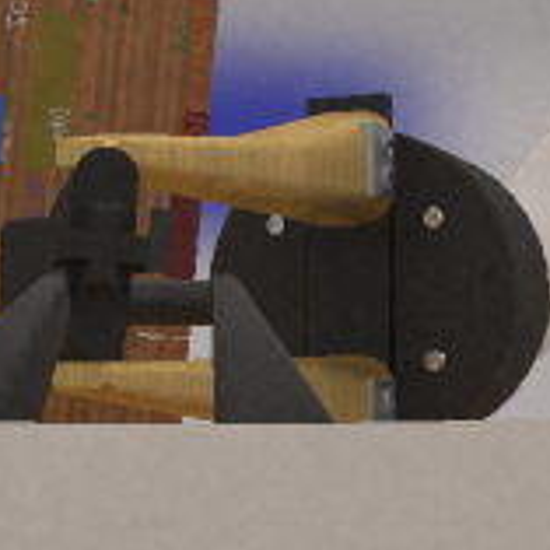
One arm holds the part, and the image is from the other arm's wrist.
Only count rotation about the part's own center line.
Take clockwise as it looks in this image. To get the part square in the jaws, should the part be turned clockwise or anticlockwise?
Anticlockwise
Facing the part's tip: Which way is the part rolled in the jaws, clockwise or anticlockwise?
Clockwise
